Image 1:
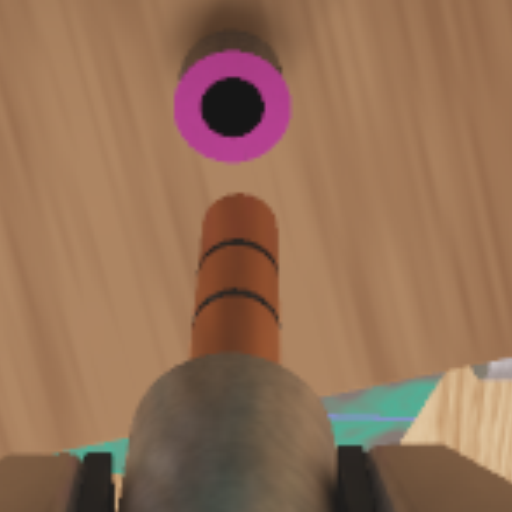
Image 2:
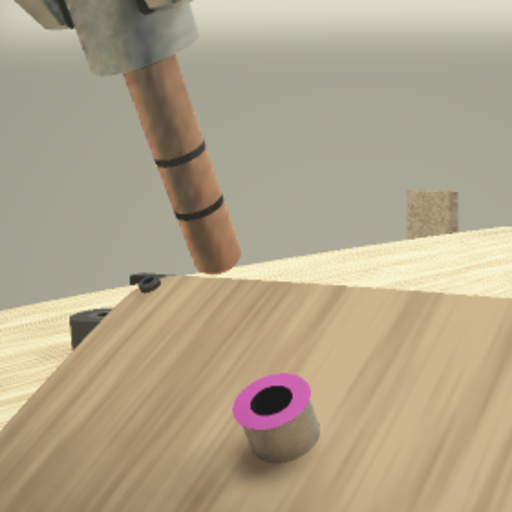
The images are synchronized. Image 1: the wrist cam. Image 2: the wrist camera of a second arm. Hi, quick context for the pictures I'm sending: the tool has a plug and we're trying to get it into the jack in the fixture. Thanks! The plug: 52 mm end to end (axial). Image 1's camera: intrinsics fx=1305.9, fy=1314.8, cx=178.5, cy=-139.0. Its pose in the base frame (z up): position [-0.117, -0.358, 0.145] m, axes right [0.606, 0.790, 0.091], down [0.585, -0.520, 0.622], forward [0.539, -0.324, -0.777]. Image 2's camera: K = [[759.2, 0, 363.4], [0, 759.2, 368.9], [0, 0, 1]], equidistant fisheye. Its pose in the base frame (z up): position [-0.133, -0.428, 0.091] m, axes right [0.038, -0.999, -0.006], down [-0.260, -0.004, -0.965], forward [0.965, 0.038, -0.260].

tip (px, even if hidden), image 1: (240, 223)
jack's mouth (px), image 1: (232, 107)
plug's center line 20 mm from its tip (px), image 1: (235, 356)
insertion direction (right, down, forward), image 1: [0.02, -0.21, 0.98]
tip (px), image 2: (220, 264)
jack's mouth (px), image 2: (271, 400)
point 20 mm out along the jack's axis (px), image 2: (228, 290)
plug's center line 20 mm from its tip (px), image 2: (171, 128)
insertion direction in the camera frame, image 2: [0.21, 0.75, 0.63]
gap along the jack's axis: 23.9 mm
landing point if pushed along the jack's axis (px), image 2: (271, 398)
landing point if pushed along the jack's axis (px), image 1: (234, 110)

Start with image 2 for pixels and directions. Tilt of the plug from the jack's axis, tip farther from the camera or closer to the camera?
farther

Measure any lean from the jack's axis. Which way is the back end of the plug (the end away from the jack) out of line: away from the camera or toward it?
Toward it
